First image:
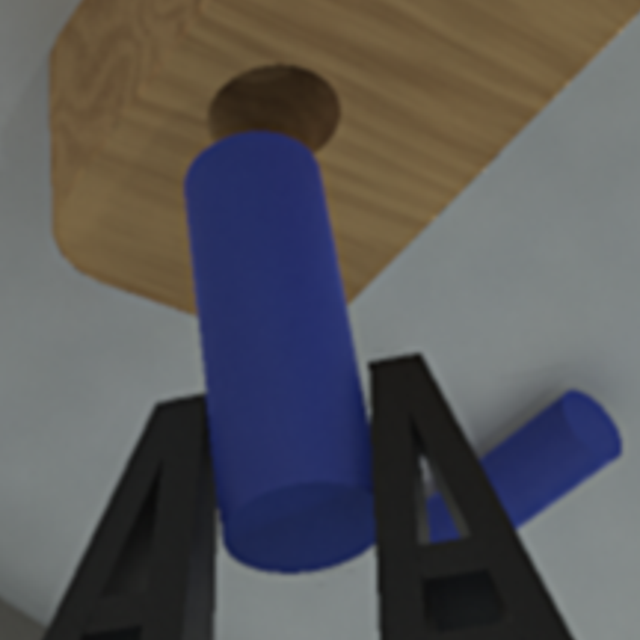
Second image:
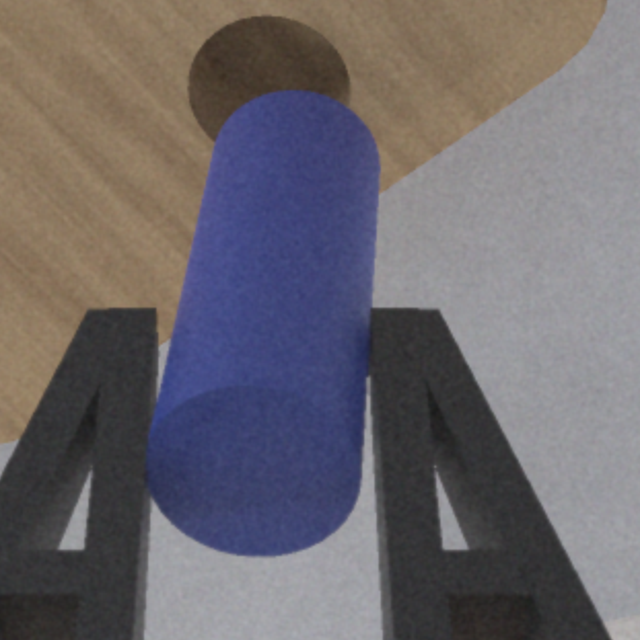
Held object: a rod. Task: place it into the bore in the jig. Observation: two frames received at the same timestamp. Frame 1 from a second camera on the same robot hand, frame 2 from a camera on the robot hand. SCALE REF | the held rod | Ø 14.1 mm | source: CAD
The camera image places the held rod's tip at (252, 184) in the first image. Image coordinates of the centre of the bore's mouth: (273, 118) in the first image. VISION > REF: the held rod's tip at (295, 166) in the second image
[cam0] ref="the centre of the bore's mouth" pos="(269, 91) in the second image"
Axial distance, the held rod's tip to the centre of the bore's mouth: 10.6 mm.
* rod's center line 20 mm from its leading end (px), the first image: (275, 333)
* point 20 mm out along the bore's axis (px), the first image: (297, 253)
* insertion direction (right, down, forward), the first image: [-0.12, -0.78, 0.62]
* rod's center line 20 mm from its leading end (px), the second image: (277, 294)
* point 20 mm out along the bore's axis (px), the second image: (249, 203)
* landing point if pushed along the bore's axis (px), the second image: (303, 108)
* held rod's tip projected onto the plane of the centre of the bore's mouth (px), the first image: (242, 115)
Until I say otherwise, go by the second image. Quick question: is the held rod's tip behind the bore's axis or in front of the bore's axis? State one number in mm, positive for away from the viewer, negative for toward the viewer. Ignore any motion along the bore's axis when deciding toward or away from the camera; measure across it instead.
1
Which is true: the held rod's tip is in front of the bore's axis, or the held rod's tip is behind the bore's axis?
behind
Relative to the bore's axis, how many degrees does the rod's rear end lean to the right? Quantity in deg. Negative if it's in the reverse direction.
0.0
